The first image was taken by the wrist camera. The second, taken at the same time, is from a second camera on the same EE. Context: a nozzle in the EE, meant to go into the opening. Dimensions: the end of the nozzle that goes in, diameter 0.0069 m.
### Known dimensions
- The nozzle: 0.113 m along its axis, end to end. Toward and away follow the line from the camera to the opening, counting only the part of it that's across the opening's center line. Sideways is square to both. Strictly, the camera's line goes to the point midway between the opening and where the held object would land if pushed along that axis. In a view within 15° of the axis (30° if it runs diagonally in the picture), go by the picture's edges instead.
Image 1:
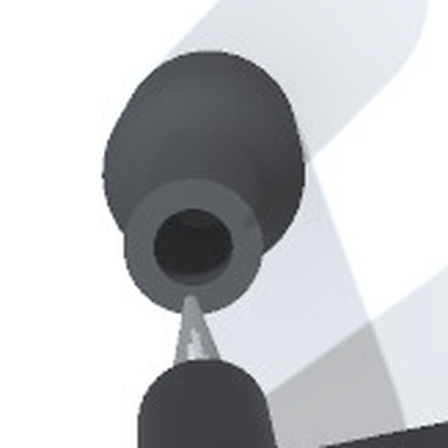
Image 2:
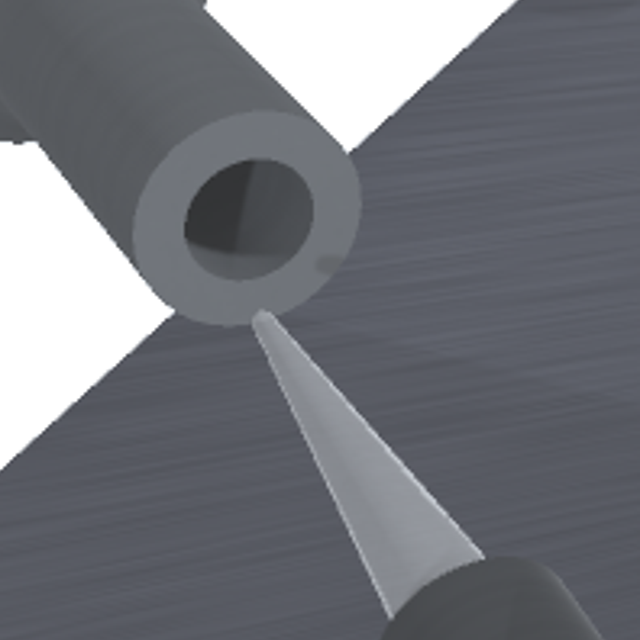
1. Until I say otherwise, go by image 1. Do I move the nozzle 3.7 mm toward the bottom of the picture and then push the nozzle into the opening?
Not yet. That move goes the wrong way. Tilt the nozzle's back end 3.8° to the left and 3.8° toward the top of the picture, pivoting on its tip. Move the nozzle 3.7 mm toward the top of the picture. Then guide it straight in.
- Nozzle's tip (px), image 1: (190, 301)
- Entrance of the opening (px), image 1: (193, 247)
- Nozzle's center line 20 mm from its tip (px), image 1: (197, 366)
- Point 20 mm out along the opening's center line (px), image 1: (187, 289)
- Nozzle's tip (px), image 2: (261, 319)
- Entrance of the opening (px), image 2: (250, 220)
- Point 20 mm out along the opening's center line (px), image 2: (369, 354)
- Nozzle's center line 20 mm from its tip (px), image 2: (379, 498)
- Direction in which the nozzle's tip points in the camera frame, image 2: [-0.51, -0.54, 0.67]
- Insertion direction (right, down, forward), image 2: [-0.55, -0.46, 0.70]
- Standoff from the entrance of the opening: 10.5 mm
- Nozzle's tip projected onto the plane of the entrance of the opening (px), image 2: (203, 250)
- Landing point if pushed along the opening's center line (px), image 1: (193, 278)
